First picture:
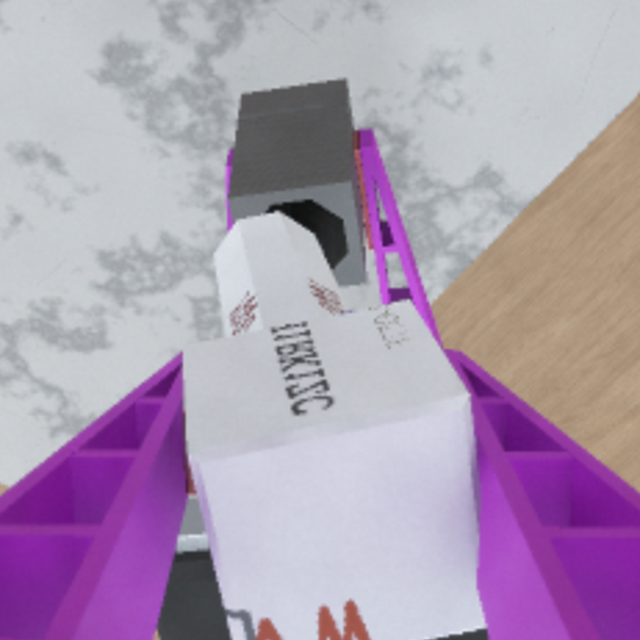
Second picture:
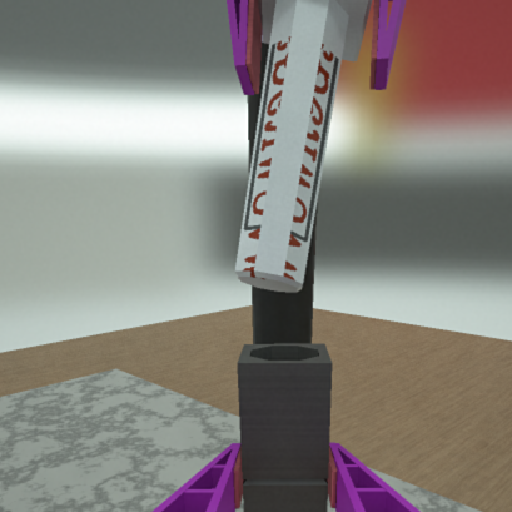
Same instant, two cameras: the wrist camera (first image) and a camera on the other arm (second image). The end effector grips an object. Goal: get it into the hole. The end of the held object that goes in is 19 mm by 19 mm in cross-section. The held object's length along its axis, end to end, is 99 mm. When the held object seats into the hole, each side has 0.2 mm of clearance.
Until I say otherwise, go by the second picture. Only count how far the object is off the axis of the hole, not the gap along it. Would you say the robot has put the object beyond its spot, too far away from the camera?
Yes

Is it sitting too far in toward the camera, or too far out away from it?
Too far out away from it

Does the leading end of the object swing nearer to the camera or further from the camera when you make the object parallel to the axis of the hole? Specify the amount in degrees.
Further, 15°

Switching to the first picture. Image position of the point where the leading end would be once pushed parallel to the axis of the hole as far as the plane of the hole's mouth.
(270, 212)

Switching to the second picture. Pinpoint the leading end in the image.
(268, 284)

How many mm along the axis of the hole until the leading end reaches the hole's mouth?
17.7 mm

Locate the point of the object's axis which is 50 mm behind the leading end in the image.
(299, 95)

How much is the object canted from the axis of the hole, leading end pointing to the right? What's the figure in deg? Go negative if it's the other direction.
-10

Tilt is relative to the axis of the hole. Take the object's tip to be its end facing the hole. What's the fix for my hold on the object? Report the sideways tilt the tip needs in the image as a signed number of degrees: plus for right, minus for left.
10°

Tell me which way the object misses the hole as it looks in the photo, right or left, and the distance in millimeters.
Left, 4.4 millimeters

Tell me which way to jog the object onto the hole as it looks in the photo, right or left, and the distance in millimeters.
Right, 4.4 millimeters

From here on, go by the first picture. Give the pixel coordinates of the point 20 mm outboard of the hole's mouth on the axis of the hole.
(297, 299)

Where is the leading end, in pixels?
(267, 262)

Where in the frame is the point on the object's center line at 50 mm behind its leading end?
(297, 365)

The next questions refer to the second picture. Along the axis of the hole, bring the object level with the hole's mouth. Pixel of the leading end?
(269, 347)

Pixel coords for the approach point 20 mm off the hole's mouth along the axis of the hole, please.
(284, 278)

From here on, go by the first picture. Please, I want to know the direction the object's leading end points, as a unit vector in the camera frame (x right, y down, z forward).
[-0.11, -0.38, 0.92]

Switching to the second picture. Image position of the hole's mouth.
(284, 352)

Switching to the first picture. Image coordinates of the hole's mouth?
(299, 242)

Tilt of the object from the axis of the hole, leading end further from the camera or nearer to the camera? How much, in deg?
Further, 17°
